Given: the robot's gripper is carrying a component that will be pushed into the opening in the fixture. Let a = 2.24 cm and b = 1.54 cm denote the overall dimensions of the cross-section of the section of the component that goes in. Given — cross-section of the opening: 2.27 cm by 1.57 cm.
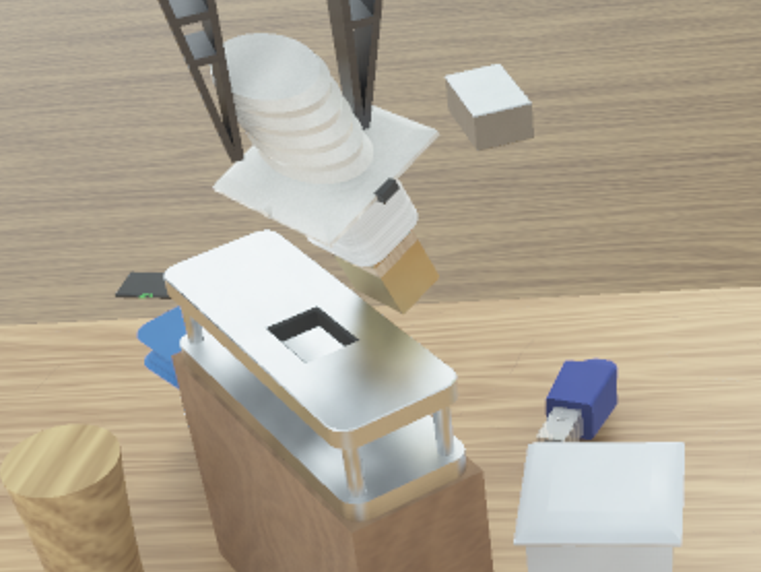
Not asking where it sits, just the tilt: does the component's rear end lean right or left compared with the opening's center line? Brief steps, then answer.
Lower end at (398, 285)
50 mm back along its center line: (320, 158)
If it were straight, that would be at (376, 121)
The difference has a component of 61.5 px left
At about 3.75 px/mm, that's 61.5 / 3.75 = 16.4 mm
Its rear end leans asin(16.4 / 50) = 19° that way, so its lower end points right
Answer: Left

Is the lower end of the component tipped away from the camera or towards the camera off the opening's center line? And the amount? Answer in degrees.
Away, 10 deg

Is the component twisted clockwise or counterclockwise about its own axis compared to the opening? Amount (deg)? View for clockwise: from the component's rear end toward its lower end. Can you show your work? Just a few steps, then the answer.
Across its lower end, its midline runs from (381, 303) to (415, 267)
Matched to the opening, that would run from (379, 301) to (417, 268)
So it's rolled about 8° counterclockwise
Answer: Counterclockwise, 8 deg

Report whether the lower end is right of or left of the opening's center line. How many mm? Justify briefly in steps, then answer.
Lower end at (398, 285), opening at (311, 334)
Gap along the axis ≈ 3.2 mm
Pushed straight in, it lands at (399, 294)
Its miss has a component of 93.0 px right
Scale that way ≈ 3.49 px/mm
Offset = 93.0 / 3.49 = 26.6 mm
Answer: Right, 26.6 mm

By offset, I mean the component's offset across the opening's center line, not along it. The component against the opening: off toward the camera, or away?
away

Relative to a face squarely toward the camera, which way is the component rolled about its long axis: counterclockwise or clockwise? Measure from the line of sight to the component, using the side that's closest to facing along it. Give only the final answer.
Counterclockwise

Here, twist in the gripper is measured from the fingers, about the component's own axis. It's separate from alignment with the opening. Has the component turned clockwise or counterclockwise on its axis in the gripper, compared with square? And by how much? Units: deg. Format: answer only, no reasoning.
Counterclockwise, 24 deg
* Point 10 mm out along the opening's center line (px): (306, 303)
